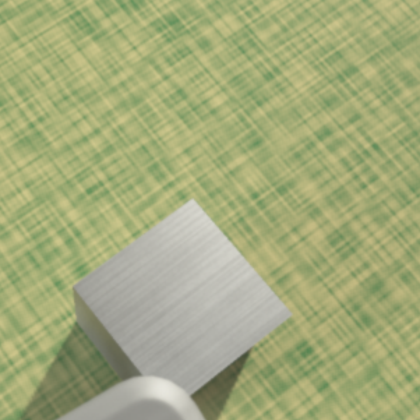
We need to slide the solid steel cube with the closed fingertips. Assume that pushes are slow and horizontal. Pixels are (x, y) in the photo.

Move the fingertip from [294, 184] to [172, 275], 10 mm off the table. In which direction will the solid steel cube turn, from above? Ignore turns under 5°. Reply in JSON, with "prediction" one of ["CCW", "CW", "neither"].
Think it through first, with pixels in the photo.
In the photo, it goes mostly left.
The center of mass is at [172, 318]. Projected to the push's height, it's at [168, 325].
The push's line passes above the center of mass.
Pushing left, above the center of mass, turns it counterclockwise.
Answer: {"prediction": "CCW"}
